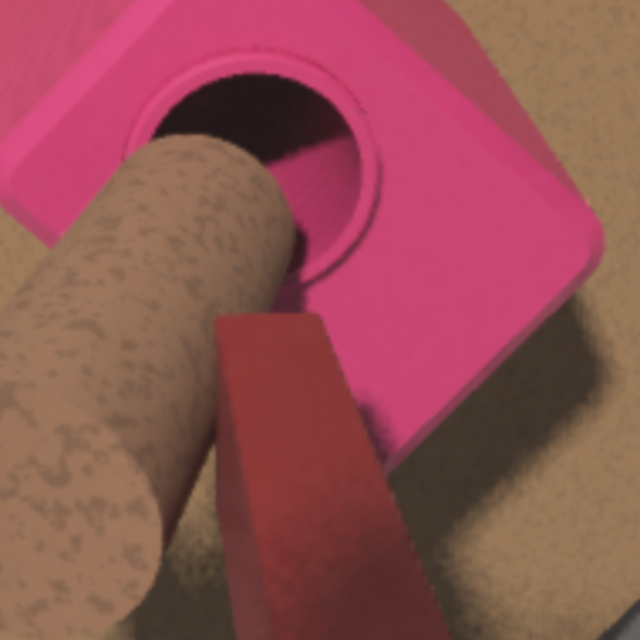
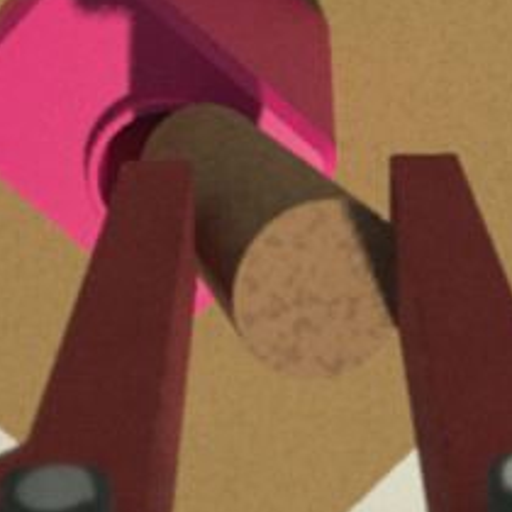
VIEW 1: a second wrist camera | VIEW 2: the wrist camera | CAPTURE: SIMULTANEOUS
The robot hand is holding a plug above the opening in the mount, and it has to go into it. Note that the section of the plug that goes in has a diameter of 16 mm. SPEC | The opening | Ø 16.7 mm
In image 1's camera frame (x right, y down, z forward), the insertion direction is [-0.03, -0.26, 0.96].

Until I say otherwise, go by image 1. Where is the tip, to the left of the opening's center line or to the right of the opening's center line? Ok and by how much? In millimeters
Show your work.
Tip at [198, 224], opening at [252, 178]
Gap along the axis ≈ 2.6 mm
Pushed straight in, it lands at [195, 212]
Its miss has a component of 63.4 px to the left
Scale that way ≈ 13.27 px/mm
Offset = 63.4 / 13.27 = 4.8 mm
=> Left, 4.8 mm
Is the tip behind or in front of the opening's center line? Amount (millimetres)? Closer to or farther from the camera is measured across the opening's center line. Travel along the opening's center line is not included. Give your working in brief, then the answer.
Image 1: tip at [198, 224], opening at [252, 178]
Image 2: tip at [202, 165], opening at [168, 178]
Let g be the gap along the axis, d the offset away from image 1's camera, and s the offset to the right in image 1
s ≈ -4.8 mm
In image 1 it looks 2.2 mm out along the axis: 0.36 g + 0.93 d + 0.03 s = 2.2
In image 2 it looks -2.3 mm out along the axis: 0.38 g - 0.81 d + 0.44 s = -2.3
Solving: g = 2.7 mm, d = 1.5 mm
=> Behind, 1.5 mm
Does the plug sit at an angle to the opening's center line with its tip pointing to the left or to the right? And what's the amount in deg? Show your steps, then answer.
Tip at [198, 224]
30 mm back along its center line: [78, 424]
If it were straight, that would be at [239, 403]
The difference has a component of 162.5 px to the left
At about 15.96 px/mm, that's 162.5 / 15.96 = 10.2 mm
Its tail end leans asin(10.2 / 30) = 20° that way, so its tip points to the right
=> Right, 20°
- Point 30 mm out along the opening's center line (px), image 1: [303, 345]
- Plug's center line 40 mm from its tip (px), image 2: [320, 287]
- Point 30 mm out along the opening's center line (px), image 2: [141, 293]
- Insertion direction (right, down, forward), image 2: [0.01, -0.21, 0.98]
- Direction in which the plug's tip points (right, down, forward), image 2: [-0.32, -0.13, 0.94]
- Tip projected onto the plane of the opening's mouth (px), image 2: [203, 157]
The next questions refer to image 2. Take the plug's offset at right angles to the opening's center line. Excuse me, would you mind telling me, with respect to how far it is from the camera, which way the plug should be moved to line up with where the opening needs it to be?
Farther from the camera
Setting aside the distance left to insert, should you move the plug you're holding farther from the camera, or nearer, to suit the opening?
Farther
